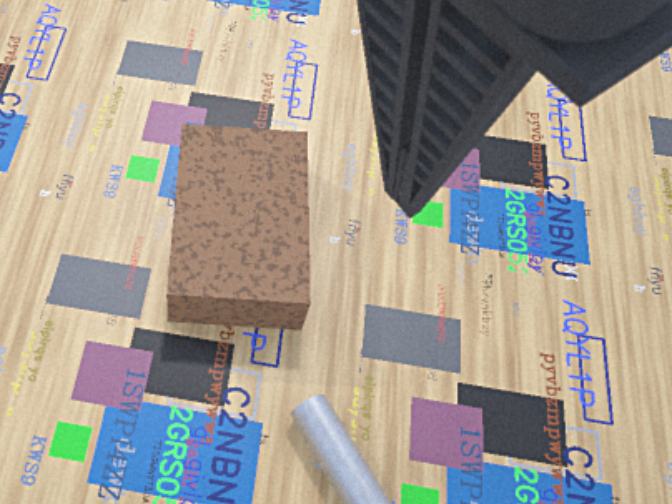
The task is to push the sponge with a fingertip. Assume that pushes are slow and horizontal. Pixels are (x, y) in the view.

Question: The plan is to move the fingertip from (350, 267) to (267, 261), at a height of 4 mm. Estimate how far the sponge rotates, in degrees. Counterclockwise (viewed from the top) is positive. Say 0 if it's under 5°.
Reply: -15

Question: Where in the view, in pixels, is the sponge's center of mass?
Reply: (239, 223)

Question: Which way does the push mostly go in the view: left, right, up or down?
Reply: left
